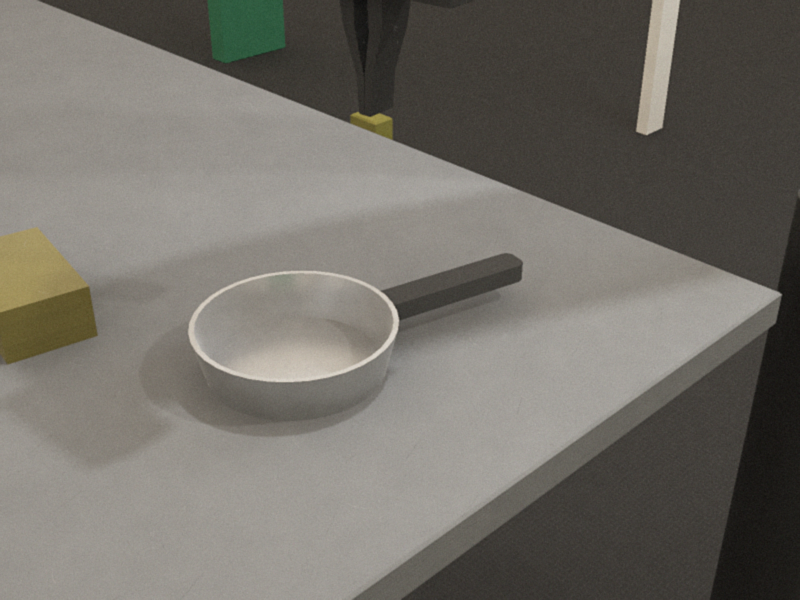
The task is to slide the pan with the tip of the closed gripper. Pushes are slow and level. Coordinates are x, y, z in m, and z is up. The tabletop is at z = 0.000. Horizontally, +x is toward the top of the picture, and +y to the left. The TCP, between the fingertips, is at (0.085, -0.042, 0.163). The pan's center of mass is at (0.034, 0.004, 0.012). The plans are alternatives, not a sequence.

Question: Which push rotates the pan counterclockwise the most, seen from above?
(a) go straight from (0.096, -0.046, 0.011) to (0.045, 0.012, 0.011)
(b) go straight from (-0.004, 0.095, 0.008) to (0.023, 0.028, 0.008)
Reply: (a)

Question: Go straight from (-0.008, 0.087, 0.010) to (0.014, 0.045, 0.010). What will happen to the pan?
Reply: It slides along with almost no turn.

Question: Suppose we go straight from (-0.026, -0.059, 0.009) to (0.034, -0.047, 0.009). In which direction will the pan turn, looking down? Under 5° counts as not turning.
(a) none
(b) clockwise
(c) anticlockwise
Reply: c

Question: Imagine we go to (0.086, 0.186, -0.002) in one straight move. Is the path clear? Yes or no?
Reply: No

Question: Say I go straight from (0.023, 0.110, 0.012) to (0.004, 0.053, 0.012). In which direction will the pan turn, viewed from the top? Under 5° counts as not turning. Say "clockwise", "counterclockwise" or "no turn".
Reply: counterclockwise

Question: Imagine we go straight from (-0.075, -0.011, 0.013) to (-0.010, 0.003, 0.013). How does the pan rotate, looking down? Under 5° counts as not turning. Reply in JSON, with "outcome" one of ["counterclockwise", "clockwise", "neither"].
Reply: {"outcome": "neither"}

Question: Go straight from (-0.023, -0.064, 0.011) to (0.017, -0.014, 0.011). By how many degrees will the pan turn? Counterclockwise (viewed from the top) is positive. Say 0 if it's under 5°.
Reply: 0

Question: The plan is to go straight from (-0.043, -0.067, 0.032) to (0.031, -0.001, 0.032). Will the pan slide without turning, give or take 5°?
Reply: Yes

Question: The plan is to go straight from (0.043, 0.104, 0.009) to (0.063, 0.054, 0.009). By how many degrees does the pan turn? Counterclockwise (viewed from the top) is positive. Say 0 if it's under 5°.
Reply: -18

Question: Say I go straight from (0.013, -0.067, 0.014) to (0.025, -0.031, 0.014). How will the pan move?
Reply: It slides along with almost no turn.

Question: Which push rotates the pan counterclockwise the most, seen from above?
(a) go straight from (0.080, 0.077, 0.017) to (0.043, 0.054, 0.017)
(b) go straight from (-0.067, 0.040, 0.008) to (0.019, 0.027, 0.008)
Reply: (a)
